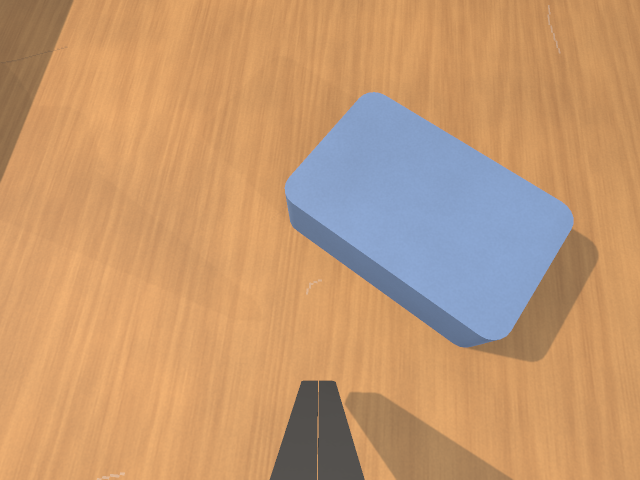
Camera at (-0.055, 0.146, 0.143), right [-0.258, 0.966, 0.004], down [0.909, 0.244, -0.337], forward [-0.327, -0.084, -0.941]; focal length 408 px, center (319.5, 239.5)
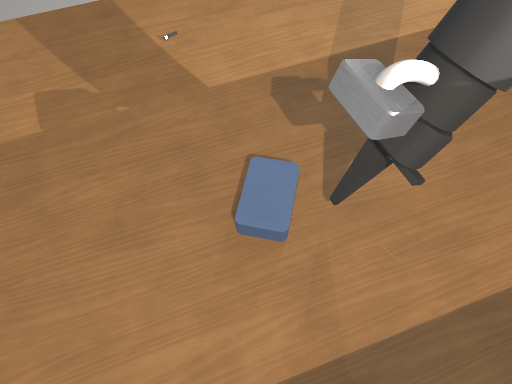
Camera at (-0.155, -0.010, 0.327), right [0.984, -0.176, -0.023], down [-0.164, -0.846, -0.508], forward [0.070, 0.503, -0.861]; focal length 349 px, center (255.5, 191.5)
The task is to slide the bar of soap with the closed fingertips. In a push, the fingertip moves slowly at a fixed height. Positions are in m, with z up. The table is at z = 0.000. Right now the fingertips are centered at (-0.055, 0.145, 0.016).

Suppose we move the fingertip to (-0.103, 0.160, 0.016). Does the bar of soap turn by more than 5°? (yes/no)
no
